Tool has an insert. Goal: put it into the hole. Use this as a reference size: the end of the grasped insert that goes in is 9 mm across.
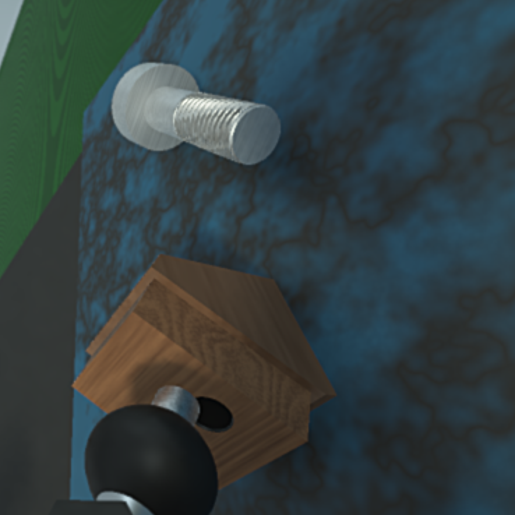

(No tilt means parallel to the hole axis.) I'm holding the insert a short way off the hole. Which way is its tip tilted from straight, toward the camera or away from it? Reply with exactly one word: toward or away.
toward
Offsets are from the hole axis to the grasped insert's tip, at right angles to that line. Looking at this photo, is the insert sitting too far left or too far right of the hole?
It's sitting too far left.
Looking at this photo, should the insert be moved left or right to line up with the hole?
It should be moved right.
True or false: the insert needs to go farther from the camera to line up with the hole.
True
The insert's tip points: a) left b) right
b
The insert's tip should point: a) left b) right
a
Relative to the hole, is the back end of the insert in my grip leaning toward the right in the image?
No
